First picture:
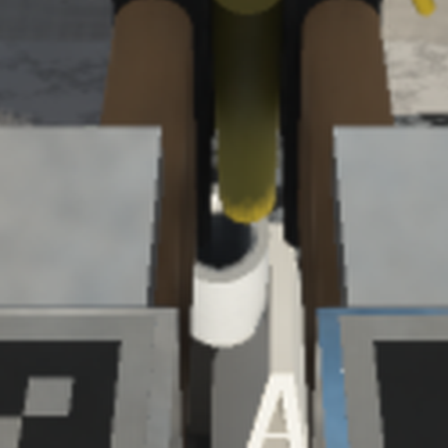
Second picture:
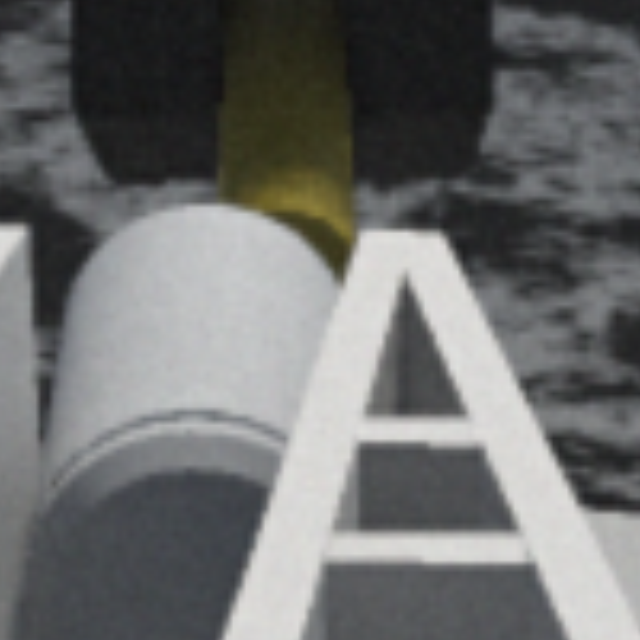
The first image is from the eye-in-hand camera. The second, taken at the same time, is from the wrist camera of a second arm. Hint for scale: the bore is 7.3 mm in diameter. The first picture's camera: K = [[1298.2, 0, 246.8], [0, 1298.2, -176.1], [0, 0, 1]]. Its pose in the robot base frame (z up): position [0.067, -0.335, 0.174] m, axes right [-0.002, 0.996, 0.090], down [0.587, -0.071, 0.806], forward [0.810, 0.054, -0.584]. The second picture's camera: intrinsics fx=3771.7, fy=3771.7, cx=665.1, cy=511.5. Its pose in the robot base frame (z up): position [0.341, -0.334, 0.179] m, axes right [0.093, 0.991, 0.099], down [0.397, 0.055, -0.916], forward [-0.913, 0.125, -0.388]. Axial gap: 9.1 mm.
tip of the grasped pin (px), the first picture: (247, 195)
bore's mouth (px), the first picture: (219, 232)
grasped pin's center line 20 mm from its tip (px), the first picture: (247, 112)
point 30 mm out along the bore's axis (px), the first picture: (213, 114)
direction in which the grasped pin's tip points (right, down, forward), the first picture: [0.00, 0.60, 0.80]
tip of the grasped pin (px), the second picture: (286, 279)
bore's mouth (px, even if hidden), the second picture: (207, 342)
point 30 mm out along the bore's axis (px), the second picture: (218, 118)
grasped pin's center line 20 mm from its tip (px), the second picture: (285, 136)
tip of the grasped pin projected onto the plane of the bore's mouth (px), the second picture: (287, 356)
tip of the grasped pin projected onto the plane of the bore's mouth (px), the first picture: (247, 226)
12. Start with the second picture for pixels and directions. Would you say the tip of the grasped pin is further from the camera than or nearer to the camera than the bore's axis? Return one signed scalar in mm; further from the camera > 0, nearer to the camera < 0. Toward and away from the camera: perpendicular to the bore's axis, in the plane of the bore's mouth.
0.5
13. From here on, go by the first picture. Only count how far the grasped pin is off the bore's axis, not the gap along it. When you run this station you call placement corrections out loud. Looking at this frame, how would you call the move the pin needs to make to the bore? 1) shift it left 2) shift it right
1
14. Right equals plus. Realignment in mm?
-3.0 mm
